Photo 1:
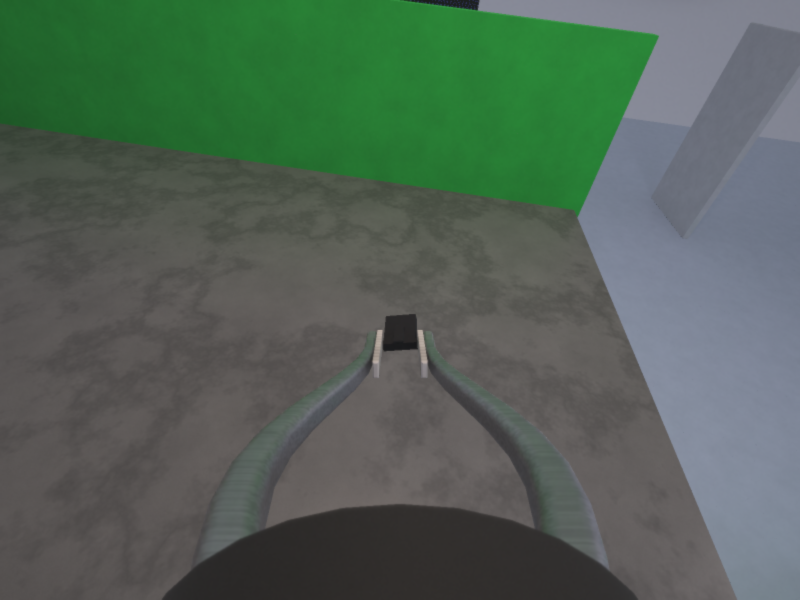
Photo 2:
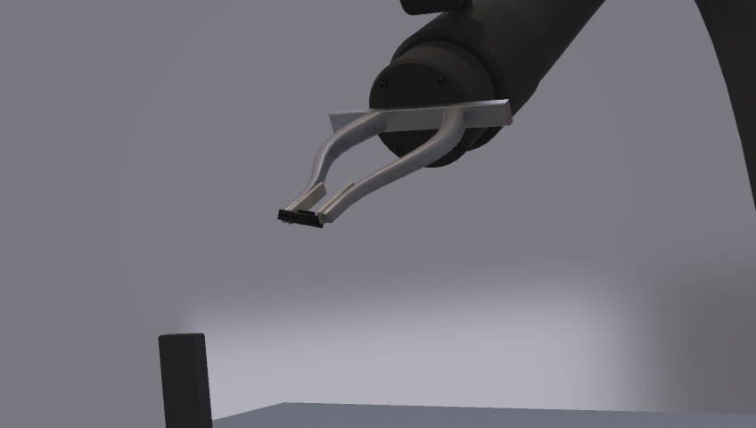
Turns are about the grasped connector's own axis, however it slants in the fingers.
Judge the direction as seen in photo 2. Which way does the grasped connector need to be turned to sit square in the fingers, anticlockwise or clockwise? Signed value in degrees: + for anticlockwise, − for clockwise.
10.4
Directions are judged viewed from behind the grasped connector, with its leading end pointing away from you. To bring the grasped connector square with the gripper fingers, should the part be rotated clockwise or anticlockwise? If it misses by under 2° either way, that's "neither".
Clockwise
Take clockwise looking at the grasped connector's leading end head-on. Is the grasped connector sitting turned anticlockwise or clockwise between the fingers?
Clockwise
